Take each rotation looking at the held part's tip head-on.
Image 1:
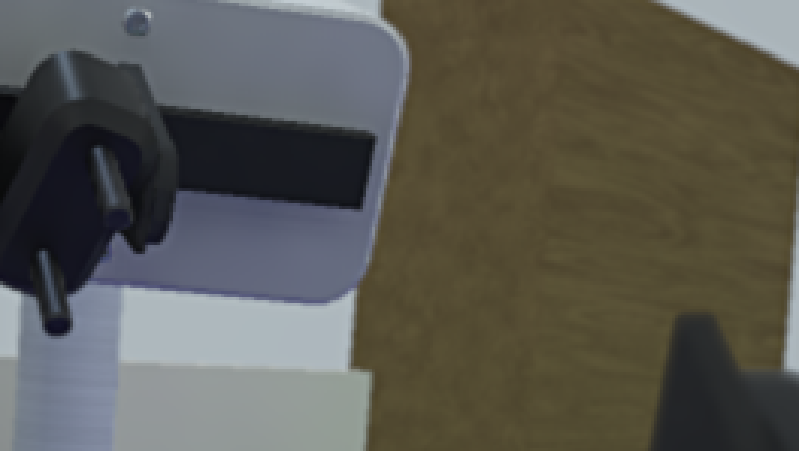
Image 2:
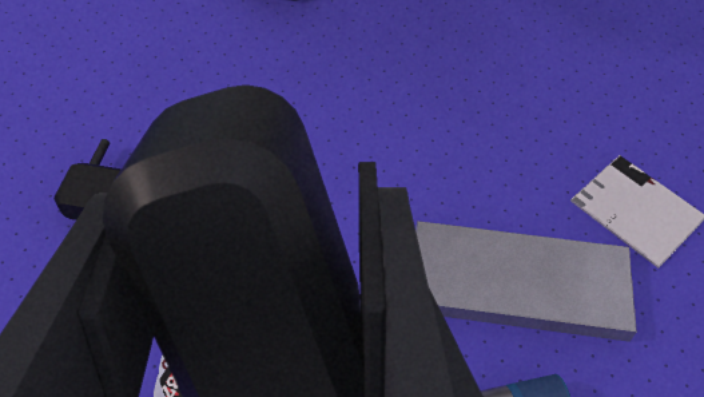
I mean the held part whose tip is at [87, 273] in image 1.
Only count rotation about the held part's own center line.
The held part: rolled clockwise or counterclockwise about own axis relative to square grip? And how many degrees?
16° clockwise
